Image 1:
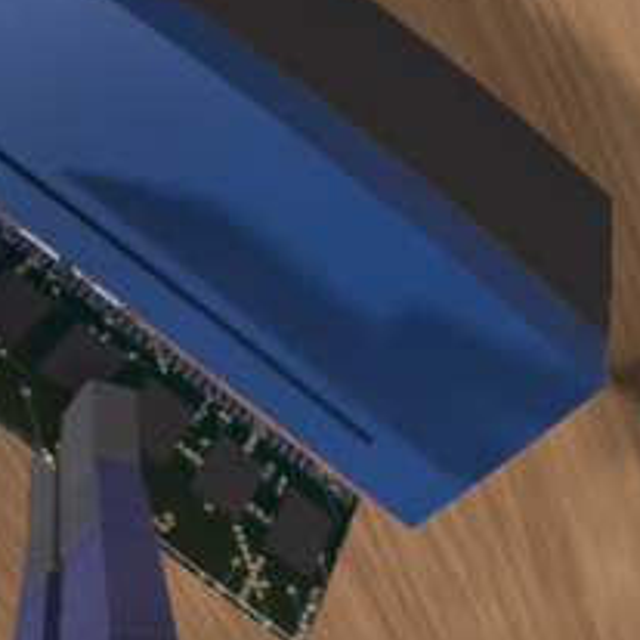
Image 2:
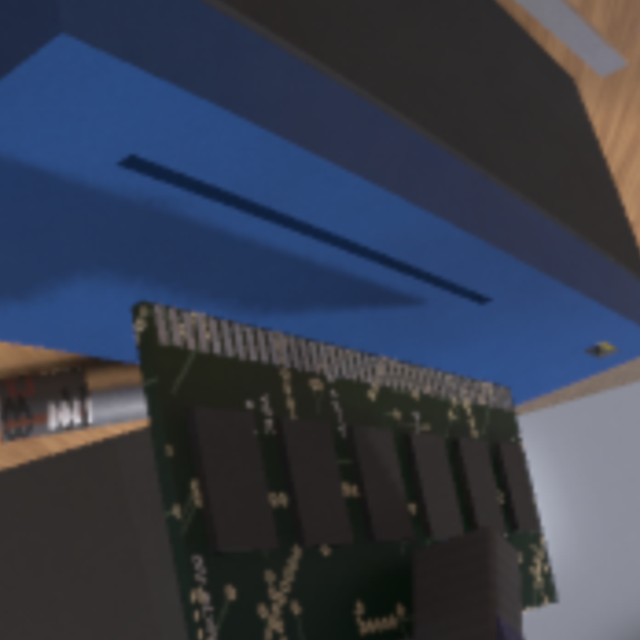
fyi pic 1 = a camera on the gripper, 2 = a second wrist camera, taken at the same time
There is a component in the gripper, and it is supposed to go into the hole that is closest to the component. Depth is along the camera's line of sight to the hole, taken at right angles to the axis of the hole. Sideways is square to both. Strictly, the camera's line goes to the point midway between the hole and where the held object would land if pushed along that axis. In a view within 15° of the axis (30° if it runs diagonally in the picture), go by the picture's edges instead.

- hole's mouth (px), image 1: [185, 295]
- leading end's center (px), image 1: [158, 343]
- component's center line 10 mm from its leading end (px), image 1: [134, 374]
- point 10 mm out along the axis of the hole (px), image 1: [161, 326]
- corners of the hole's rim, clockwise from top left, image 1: [4, 152], [369, 434], [362, 440], [0, 161]
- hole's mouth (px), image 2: [352, 247]
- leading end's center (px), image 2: [370, 355]
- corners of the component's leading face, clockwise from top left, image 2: [145, 308], [157, 302], [504, 385], [495, 388]
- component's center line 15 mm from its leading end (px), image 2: [395, 474]
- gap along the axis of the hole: 14.8 mm
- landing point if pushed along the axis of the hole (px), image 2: [339, 248]
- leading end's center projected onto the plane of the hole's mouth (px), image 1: [194, 296]
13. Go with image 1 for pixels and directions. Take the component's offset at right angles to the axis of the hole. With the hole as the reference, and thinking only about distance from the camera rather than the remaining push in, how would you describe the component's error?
Closer to the camera than the target
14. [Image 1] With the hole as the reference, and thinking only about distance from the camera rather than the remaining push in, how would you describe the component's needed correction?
Further from the camera
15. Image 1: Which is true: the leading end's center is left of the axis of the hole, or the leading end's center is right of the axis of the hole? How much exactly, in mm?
1.4 mm right
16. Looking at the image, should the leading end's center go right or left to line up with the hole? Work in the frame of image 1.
left
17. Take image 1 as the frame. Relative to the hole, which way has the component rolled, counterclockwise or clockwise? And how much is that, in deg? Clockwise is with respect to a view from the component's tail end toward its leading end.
0°
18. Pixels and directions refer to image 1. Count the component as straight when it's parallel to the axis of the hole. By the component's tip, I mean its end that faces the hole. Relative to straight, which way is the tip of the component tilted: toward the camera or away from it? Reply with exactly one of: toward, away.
away
